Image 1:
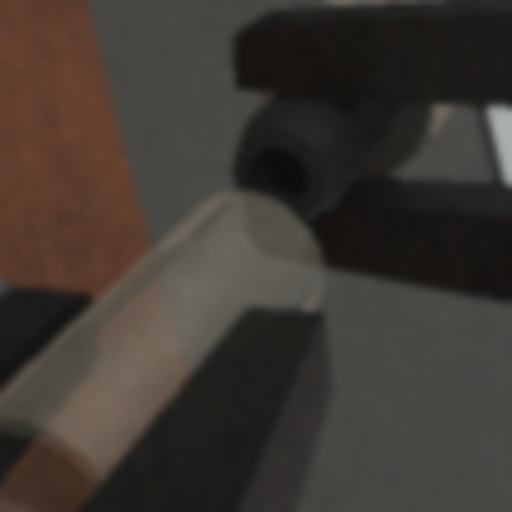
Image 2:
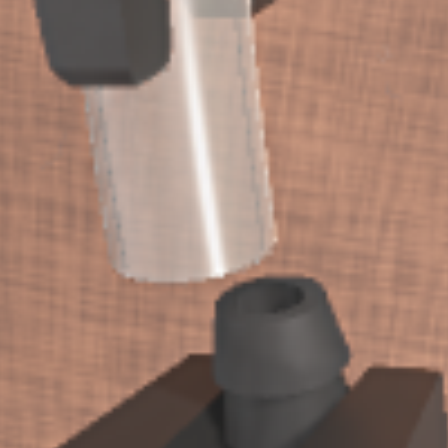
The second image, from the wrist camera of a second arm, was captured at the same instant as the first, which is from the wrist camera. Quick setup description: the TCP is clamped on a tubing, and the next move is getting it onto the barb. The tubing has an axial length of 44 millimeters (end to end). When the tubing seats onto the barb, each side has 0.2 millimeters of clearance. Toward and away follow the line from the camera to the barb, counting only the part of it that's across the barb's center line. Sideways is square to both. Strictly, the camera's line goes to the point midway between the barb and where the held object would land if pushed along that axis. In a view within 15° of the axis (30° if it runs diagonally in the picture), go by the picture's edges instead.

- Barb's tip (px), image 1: [278, 176]
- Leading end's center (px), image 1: [252, 262]
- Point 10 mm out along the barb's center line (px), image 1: [243, 215]
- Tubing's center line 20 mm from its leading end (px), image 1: [168, 356]
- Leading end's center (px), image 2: [193, 251]
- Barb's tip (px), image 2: [269, 298]
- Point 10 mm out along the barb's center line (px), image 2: [250, 180]
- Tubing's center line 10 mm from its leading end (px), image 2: [176, 134]
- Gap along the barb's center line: 3 mm
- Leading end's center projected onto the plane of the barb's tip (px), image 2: [198, 280]
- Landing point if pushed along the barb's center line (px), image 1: [261, 252]
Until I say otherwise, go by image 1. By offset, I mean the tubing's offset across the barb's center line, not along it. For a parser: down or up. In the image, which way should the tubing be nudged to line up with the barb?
up
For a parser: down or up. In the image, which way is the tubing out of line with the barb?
down
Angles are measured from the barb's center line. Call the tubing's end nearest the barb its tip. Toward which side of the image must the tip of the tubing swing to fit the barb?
Left
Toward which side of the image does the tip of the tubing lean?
Right
